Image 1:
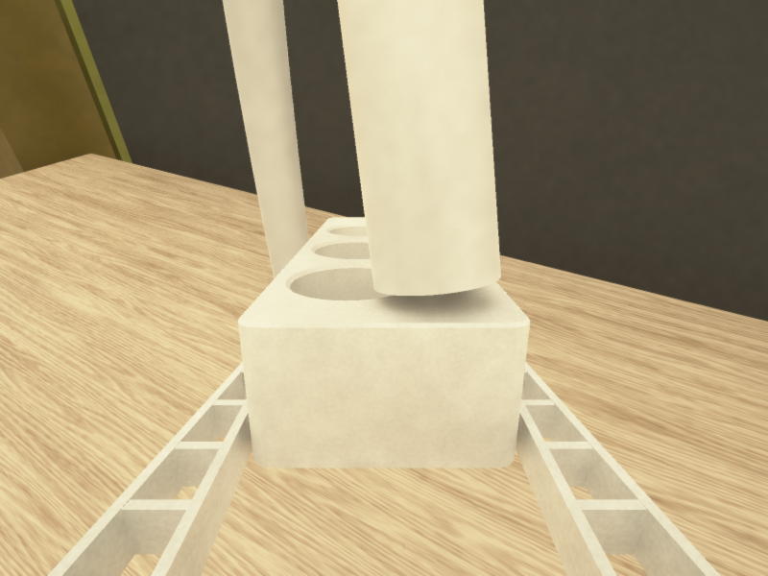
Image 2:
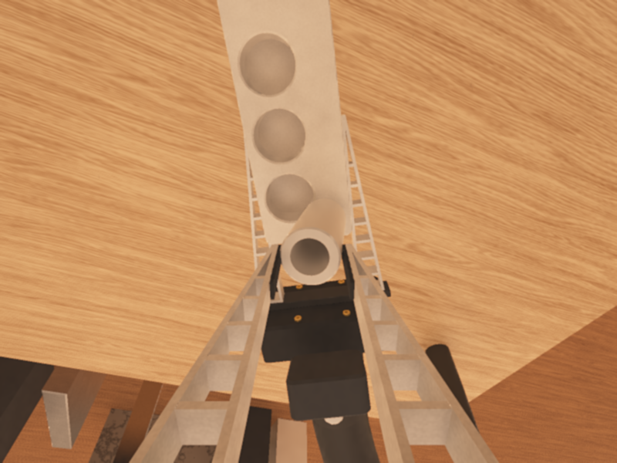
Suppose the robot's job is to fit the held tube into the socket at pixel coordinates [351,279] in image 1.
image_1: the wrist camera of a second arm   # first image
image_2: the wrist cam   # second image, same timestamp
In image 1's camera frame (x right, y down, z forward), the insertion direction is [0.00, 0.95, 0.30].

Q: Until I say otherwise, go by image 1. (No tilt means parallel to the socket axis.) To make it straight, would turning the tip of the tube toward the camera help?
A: No
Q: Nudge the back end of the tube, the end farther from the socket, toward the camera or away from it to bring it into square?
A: Toward the camera
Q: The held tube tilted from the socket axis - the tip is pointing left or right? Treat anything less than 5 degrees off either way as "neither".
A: right
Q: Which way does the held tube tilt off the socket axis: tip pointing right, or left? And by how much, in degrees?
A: right, 6.9 degrees
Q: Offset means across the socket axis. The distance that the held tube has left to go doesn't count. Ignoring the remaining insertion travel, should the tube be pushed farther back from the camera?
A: Yes.
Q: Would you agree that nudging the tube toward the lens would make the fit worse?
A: Yes
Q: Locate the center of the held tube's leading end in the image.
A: (436, 280)
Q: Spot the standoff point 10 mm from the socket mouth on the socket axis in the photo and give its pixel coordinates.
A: (350, 236)
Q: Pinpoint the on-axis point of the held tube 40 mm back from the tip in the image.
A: (415, 61)
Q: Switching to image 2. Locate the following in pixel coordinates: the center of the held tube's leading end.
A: (324, 219)
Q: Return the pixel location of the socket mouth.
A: (289, 198)
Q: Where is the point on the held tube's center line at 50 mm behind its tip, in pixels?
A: (313, 248)
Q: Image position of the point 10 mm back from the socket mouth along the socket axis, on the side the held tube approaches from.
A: (288, 203)
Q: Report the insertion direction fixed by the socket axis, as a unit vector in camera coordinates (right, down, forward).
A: [0.01, -0.36, 0.93]
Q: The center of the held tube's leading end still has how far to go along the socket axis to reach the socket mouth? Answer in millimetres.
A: 3.9 mm
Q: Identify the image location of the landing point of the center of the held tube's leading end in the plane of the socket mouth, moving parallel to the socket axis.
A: (324, 217)
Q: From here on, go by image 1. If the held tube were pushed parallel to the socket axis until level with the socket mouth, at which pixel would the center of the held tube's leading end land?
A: (435, 299)
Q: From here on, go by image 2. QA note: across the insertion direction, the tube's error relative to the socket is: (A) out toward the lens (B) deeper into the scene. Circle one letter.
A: B
